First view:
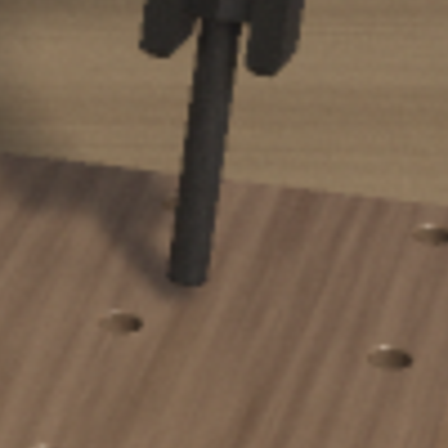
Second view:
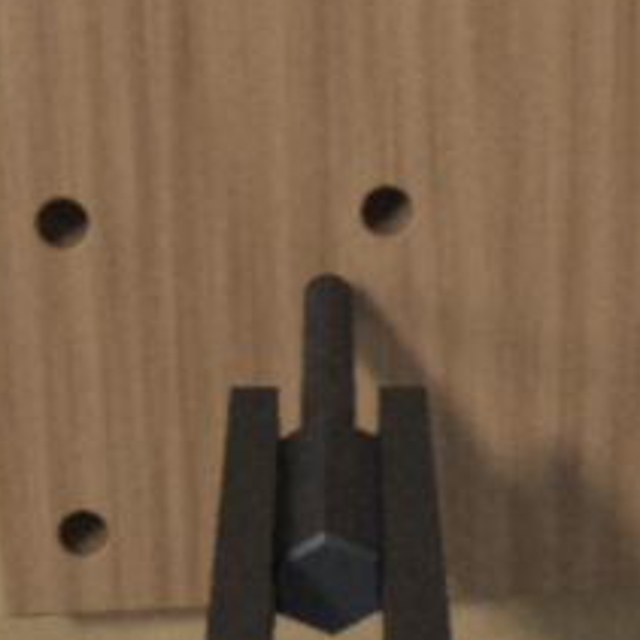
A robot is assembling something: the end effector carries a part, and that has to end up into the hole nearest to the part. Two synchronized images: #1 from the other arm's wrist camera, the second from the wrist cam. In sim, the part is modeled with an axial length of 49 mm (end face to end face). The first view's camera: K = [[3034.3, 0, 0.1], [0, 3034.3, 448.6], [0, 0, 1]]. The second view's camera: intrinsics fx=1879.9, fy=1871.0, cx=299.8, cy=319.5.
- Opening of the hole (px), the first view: [120, 321]
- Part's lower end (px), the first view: [186, 280]
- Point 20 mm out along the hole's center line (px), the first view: [124, 160]
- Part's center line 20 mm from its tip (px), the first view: [209, 111]
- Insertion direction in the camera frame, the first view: [0.00, 0.86, 0.51]
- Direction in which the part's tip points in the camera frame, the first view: [-0.10, 0.92, 0.39]
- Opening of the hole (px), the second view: [387, 212]
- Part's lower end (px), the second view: [328, 295]
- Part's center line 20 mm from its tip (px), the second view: [328, 394]
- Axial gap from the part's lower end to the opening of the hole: 3 mm
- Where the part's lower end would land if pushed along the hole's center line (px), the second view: [326, 287]
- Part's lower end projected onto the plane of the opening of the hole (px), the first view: [186, 300]
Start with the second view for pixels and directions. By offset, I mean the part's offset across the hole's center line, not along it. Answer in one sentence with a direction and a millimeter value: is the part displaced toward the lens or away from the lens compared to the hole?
It is displaced 5 mm away from the lens.
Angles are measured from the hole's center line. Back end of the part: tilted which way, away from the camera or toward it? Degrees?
Away from the camera, 8°
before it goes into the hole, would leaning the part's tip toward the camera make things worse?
yes
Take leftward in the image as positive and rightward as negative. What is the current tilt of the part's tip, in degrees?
-6°
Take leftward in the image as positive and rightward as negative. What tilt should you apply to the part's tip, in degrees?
6°
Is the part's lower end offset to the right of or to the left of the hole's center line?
Left
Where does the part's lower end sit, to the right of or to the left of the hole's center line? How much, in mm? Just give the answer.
8 mm left
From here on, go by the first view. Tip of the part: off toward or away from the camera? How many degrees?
Toward, 8°
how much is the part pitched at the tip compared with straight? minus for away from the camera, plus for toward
+8°
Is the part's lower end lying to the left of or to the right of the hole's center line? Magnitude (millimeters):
7 mm right
